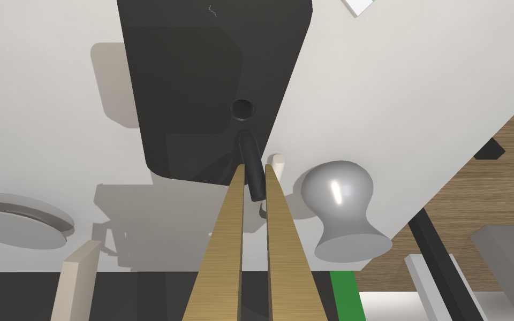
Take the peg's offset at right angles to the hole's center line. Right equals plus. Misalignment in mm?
2.0 mm

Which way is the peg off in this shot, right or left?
It's off to the right.

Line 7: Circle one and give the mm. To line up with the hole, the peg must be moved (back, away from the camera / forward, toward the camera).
Forward, toward the camera, 11.5 mm

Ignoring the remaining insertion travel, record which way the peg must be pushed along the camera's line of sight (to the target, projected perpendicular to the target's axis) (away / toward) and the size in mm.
Toward, 11.5 mm

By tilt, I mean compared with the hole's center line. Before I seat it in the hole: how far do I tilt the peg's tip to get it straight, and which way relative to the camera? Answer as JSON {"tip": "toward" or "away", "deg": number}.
{"tip": "away", "deg": 19}

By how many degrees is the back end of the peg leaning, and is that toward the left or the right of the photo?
14°, toward the right.
